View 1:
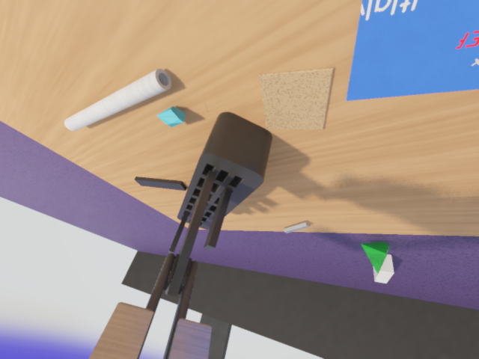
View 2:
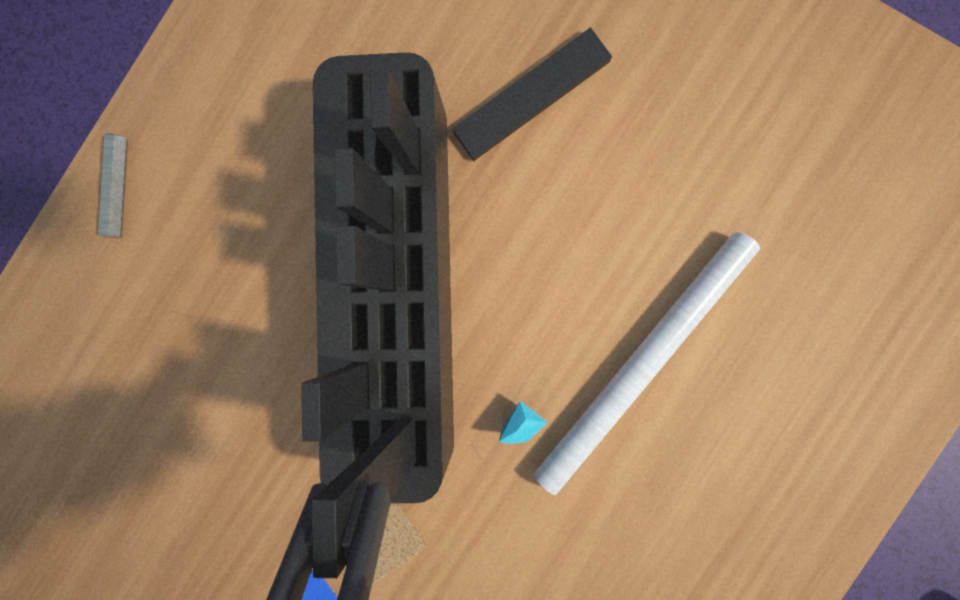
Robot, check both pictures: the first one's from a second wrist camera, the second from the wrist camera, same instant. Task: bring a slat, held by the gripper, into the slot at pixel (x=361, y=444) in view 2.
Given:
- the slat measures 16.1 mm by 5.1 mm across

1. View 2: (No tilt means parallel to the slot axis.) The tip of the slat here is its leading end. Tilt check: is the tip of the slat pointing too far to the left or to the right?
right

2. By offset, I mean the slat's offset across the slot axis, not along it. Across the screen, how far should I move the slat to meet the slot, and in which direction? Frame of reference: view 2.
18.1 mm to the left

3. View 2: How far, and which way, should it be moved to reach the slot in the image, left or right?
18.1 mm left

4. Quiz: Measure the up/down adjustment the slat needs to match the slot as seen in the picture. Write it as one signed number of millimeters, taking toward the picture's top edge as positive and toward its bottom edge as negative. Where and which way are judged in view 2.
-2.4 mm

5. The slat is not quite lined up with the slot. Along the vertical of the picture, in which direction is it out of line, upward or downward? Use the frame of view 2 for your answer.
Upward
